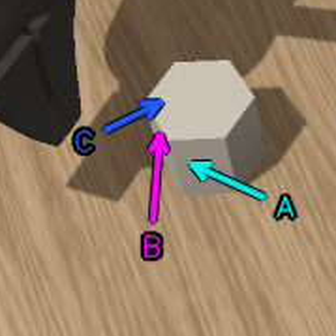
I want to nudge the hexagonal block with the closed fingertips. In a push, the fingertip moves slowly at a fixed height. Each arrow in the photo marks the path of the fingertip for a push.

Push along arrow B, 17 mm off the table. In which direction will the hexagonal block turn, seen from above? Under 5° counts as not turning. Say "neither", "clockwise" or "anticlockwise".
clockwise
